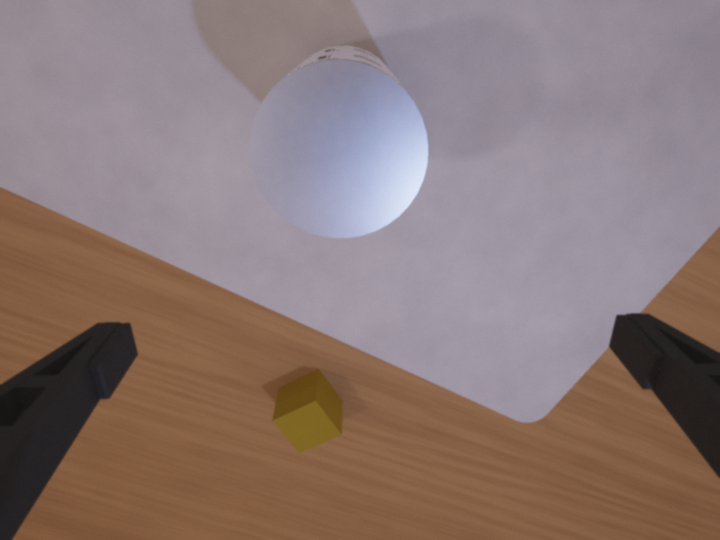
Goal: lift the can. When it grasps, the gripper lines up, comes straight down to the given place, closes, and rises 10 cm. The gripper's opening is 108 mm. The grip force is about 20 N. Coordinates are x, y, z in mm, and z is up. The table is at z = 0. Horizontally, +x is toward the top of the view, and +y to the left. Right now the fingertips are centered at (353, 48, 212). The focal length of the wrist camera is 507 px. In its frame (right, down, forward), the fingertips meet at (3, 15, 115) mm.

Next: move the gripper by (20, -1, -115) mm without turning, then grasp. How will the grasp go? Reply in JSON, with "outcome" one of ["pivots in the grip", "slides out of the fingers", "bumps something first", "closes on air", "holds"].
{"outcome": "holds"}

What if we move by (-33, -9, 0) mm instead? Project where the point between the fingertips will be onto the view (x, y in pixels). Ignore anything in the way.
(409, 443)

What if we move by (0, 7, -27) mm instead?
(345, 280)

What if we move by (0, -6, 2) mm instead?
(403, 338)

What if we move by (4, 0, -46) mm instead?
(368, 238)
